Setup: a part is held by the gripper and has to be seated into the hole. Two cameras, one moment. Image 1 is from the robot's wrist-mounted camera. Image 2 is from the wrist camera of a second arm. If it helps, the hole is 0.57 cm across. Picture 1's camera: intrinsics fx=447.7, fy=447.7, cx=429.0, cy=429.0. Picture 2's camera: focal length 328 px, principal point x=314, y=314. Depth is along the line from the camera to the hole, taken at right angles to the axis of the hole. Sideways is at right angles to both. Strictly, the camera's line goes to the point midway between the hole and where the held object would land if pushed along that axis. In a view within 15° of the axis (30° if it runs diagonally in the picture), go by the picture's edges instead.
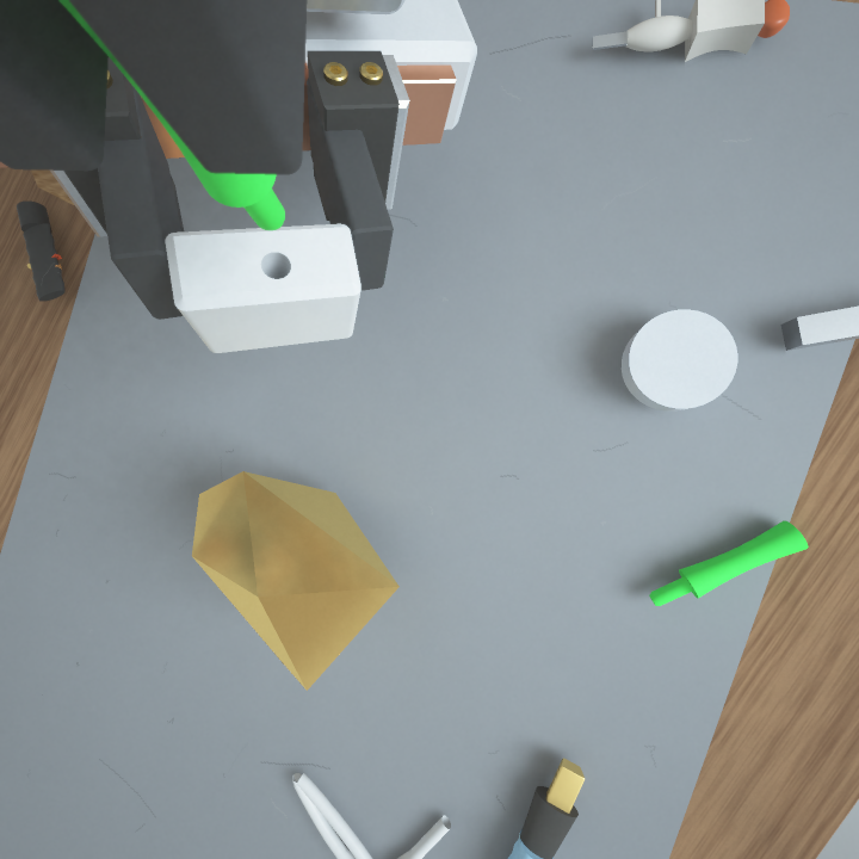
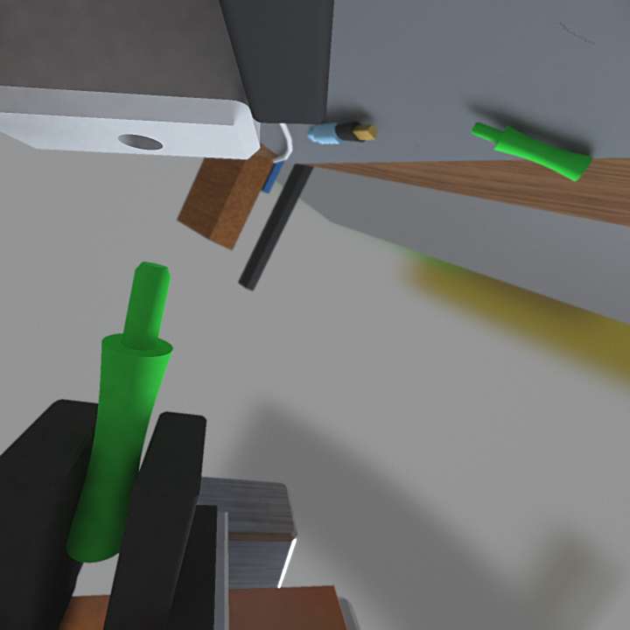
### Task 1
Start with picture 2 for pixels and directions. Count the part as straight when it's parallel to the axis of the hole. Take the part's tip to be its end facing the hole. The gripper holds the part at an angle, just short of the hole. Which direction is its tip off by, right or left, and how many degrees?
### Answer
Right, 12 degrees

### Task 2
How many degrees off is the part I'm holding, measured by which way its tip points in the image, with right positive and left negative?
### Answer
12°

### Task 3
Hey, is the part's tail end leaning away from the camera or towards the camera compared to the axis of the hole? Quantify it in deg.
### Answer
9 degrees away

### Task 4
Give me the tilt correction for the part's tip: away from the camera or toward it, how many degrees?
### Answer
Away from the camera, 9°
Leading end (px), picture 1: x=272, y=219
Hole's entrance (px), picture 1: x=276, y=265
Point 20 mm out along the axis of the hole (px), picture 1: x=263, y=202
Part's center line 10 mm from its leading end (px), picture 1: x=247, y=183
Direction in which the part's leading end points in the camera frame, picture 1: [0.00, 0.04, 1.00]
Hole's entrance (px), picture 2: x=141, y=142
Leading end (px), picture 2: x=155, y=264
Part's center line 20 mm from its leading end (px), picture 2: x=131, y=383
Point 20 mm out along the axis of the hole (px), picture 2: x=146, y=282
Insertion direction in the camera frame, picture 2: [0.03, -0.99, -0.13]
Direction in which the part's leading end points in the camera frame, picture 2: [0.28, -0.95, -0.17]
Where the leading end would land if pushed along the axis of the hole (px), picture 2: x=151, y=146
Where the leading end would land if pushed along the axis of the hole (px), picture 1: x=281, y=270

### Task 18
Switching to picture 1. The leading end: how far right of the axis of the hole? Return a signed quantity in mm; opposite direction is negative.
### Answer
0.9

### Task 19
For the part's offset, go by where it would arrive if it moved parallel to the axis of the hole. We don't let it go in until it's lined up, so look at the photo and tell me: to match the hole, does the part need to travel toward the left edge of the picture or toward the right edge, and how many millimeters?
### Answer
Toward the left edge, 0.9 mm
